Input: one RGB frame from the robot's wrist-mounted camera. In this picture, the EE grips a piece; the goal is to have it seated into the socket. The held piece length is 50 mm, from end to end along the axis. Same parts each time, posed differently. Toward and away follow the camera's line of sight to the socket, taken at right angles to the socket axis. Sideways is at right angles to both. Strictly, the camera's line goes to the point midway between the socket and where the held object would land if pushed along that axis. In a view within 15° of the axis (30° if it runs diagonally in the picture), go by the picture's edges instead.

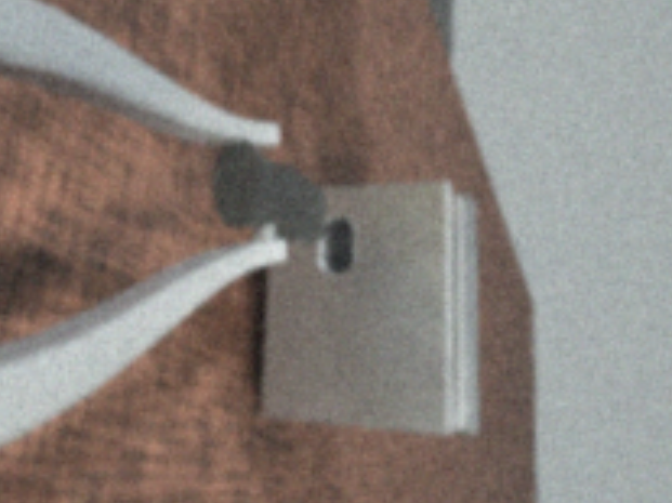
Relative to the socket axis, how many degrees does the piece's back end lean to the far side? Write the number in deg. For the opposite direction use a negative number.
-4

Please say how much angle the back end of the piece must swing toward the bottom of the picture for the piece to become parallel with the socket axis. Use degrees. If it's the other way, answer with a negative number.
-2

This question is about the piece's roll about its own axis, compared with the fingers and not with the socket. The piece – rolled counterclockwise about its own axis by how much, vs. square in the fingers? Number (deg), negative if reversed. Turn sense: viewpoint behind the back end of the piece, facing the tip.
-1

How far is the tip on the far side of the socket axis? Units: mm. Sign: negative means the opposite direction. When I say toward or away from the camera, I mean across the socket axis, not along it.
-1

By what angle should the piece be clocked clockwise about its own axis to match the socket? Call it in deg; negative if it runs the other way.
0
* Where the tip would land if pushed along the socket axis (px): (345, 233)

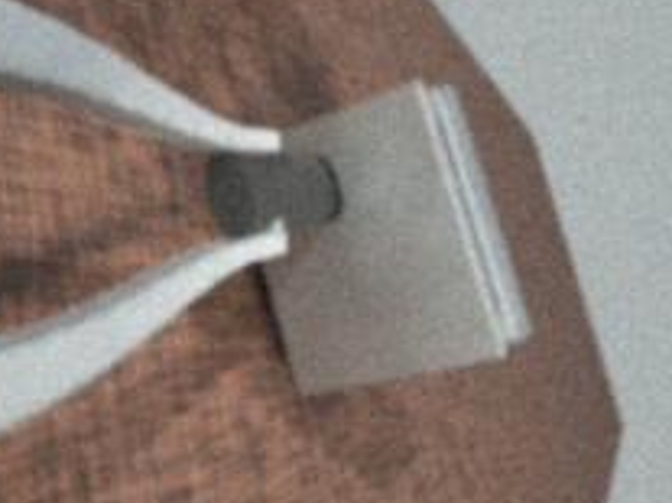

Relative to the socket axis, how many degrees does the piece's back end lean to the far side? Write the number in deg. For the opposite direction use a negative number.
0

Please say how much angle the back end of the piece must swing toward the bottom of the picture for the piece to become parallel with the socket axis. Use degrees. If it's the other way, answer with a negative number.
0

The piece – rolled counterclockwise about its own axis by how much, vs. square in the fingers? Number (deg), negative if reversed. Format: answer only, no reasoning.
14

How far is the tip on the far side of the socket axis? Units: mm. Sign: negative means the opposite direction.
0

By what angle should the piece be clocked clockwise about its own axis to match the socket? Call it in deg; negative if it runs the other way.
0
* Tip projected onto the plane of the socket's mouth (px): (317, 189)

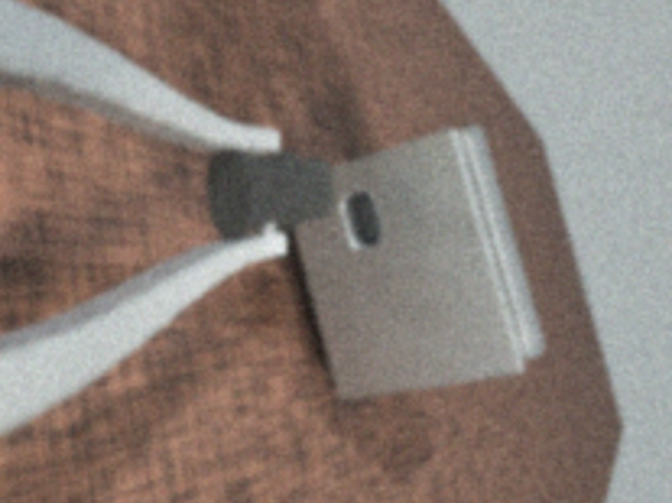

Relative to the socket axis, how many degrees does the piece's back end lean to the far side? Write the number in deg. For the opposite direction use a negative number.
0

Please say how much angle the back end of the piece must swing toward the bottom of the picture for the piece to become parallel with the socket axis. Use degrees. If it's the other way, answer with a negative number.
0

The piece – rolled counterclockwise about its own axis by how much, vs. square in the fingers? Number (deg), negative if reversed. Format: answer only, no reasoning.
0

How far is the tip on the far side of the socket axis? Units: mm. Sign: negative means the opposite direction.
1

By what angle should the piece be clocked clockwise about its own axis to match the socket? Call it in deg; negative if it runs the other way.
-13
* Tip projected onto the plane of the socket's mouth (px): (355, 186)

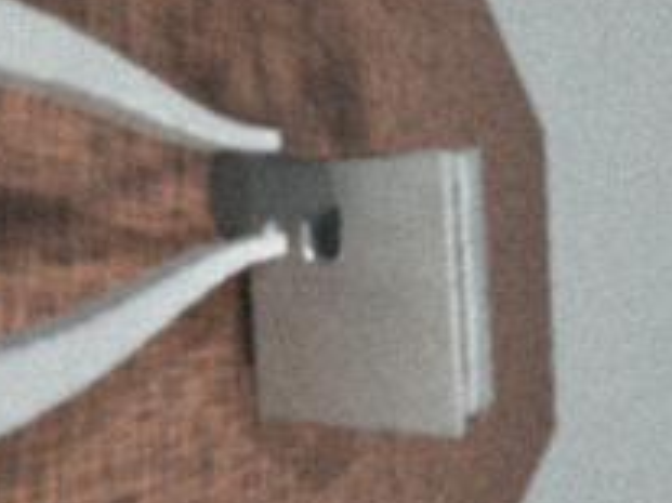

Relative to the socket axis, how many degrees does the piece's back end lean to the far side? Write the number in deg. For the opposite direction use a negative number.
0

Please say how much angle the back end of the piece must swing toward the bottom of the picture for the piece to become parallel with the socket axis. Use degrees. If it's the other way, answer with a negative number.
0

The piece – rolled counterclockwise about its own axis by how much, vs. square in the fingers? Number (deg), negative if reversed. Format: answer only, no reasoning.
0

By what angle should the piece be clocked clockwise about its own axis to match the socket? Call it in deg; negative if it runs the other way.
0
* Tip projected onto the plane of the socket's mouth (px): (317, 188)
